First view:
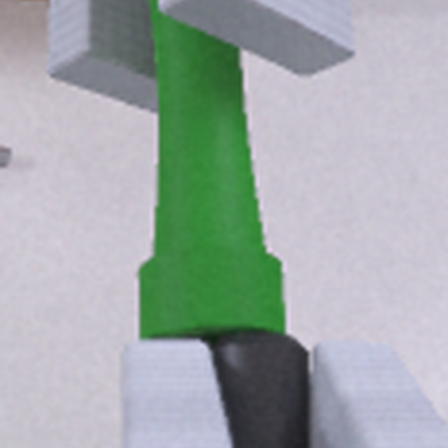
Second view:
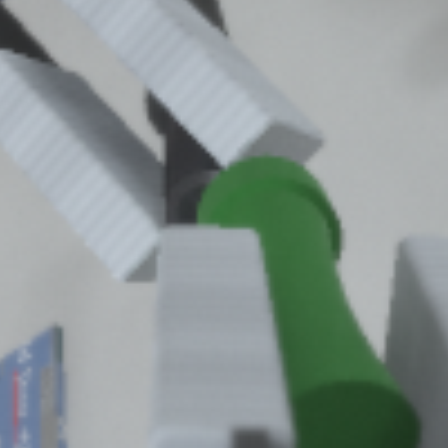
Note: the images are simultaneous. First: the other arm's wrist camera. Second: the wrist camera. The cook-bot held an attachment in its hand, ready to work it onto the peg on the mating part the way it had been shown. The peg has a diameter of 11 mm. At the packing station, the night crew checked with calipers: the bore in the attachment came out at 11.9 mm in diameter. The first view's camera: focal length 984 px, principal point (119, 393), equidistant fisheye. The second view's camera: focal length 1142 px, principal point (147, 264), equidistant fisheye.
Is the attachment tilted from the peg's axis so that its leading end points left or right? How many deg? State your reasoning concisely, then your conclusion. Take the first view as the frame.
Leading end at (213, 345)
30 mm back along its center line: (201, 104)
If it were straight, that would be at (207, 101)
The difference has a component of 6.4 px left
At about 8.21 px/mm, that's 6.4 / 8.21 = 0.8 mm
Its rear end leans asin(0.8 / 30) = 2° that way, so its leading end points right
Answer: 2 degrees right
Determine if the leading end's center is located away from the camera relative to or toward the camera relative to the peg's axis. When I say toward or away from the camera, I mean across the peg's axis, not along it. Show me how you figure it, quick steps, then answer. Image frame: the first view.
The first view: leading end at (213, 345), peg at (257, 340)
The second view: leading end at (263, 219), peg at (209, 216)
Let g be the gap along the axis, d the offset away from the first view's camera, and s the offset to the right in the first view
s ≈ -4.9 mm
In the first view it looks -0.5 mm out along the axis: 0.98 g - 0.2 d = -0.5
In the second view it looks 1.1 mm out along the axis: 0.34 g + 0.77 d + 0.54 s = 1.1
Solving: g = 0.4 mm, d = 4.7 mm
Answer: away
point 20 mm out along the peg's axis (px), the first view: (251, 166)
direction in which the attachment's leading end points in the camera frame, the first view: [0.02, 0.98, -0.18]
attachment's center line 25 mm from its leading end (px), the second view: (292, 301)
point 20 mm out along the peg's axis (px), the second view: (216, 278)
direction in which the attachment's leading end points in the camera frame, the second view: [-0.03, -0.38, 0.93]
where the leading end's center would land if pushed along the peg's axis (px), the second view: (263, 217)
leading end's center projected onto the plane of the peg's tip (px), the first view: (213, 349)
